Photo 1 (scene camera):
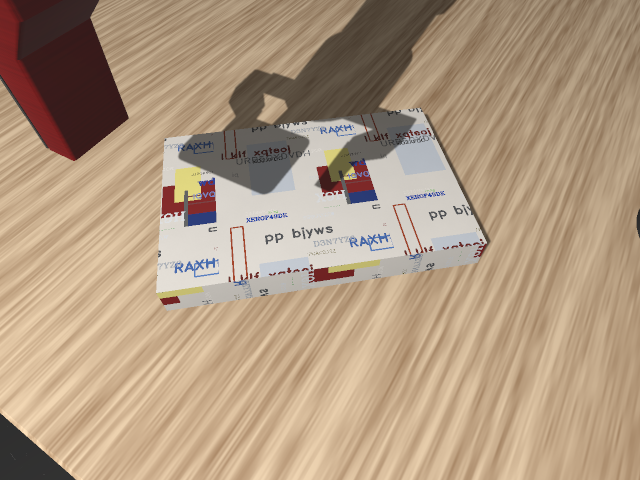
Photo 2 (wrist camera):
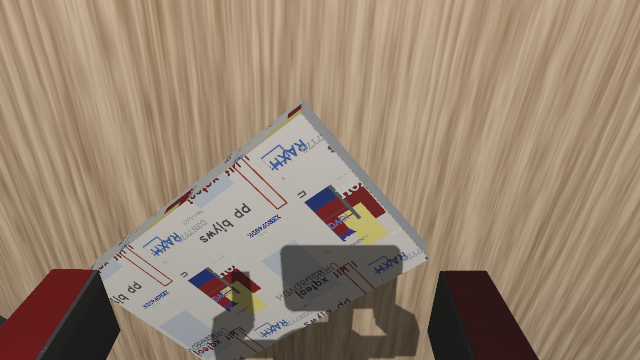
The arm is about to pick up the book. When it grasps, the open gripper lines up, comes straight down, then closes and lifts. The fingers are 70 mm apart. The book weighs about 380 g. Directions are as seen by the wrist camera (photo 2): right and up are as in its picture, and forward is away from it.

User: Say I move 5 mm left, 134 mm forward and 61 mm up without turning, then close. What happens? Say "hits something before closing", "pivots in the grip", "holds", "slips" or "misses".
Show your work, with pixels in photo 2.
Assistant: Open fingertips: (227, 115) and (356, 116)
Their height above the table: 8 mm
Way in: clear.
The fingers overlap it by 13 mm from their tips.
They meet a corner or a slope.
That's too steep for friction to hold.
Answer: slips

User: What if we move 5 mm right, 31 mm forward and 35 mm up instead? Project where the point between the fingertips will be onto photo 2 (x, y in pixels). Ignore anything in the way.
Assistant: (300, 151)

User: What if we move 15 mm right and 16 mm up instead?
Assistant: (343, 229)

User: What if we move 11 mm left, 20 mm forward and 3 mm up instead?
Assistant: (239, 268)

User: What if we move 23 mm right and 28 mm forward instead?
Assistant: (365, 273)
